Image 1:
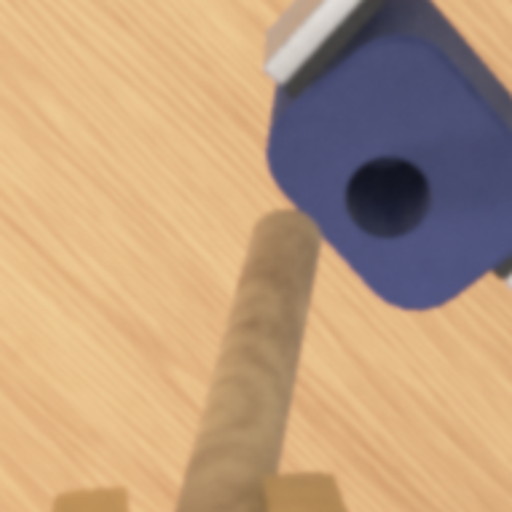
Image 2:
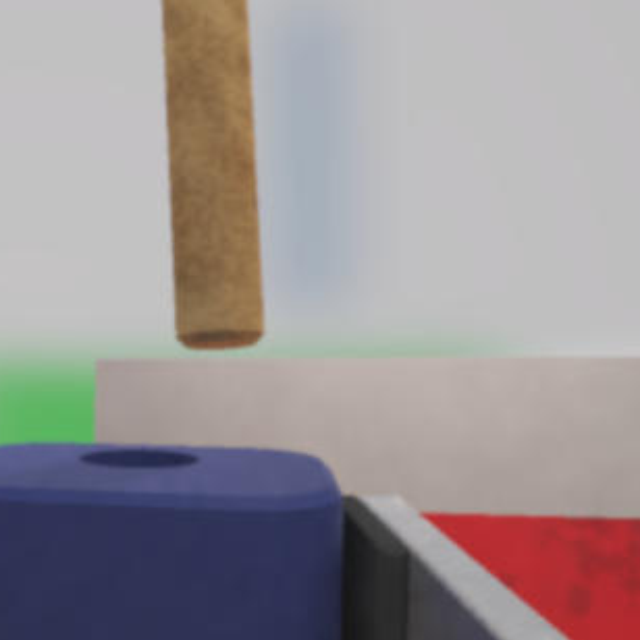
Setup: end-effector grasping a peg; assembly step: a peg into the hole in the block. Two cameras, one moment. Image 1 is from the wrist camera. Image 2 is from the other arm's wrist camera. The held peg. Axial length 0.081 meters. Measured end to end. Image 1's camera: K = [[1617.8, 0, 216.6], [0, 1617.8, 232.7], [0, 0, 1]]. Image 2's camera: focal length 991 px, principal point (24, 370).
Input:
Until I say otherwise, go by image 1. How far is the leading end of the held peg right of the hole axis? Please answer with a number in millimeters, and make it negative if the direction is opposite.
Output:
-12.5

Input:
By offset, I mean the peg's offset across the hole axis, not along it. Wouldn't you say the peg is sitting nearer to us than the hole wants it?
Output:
No

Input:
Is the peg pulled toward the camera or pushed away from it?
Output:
pushed

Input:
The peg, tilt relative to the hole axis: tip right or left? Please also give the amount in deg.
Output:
Right, 5 degrees

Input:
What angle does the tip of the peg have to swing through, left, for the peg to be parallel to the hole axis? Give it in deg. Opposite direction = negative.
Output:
+5

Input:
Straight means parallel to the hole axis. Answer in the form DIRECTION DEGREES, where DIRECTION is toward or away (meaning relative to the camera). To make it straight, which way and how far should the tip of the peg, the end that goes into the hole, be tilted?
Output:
away 8

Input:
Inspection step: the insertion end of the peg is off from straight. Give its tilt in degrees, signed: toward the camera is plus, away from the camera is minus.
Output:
8°

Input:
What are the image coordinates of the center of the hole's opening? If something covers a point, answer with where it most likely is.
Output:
(387, 197)

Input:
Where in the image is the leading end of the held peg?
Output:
(286, 236)

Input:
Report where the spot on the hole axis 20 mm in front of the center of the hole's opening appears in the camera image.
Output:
(393, 251)

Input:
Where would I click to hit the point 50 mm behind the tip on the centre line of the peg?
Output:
(229, 483)

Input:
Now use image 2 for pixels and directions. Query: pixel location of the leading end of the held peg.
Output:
(220, 345)

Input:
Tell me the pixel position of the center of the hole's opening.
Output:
(138, 458)

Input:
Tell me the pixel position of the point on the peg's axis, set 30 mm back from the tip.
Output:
(206, 55)

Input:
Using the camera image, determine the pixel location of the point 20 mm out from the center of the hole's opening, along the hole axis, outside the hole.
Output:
(139, 237)

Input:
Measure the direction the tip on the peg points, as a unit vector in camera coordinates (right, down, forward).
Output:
[0.03, 0.99, -0.10]

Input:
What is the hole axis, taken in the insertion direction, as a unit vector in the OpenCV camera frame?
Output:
[0.00, 1.00, 0.06]

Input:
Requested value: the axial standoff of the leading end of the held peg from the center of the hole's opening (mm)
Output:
9.9 mm

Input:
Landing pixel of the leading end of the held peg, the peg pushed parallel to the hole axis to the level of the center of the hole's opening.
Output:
(219, 444)

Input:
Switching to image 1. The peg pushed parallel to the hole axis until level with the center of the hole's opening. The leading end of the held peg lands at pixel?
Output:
(289, 210)

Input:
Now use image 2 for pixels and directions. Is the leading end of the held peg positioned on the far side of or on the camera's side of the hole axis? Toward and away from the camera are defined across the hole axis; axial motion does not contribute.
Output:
Far side
